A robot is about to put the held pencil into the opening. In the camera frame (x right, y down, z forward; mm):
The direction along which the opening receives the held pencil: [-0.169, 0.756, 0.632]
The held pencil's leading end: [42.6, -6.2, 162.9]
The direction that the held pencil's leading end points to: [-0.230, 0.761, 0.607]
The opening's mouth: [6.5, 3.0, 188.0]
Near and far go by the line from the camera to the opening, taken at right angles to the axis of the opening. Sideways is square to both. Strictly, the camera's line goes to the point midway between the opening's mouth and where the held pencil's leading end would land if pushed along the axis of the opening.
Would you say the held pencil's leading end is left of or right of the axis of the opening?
right
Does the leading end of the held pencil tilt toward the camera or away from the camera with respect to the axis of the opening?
toward
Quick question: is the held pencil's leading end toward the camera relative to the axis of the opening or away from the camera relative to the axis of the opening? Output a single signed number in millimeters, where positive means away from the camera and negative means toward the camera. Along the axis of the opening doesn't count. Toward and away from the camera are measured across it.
-3.2
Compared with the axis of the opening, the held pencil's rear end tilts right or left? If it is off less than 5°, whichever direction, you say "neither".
neither
